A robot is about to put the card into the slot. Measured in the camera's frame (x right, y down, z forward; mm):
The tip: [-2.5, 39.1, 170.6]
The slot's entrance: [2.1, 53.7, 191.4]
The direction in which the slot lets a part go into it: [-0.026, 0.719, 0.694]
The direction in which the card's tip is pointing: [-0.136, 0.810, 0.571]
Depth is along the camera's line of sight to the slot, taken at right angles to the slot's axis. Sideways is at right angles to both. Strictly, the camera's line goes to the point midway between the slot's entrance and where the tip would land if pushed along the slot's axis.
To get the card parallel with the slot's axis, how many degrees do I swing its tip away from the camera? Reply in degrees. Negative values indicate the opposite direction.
+9
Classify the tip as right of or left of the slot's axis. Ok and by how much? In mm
5 mm left
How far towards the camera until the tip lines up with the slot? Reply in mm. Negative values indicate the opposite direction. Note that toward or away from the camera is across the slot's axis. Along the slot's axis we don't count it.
-5
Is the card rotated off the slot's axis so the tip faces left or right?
Left
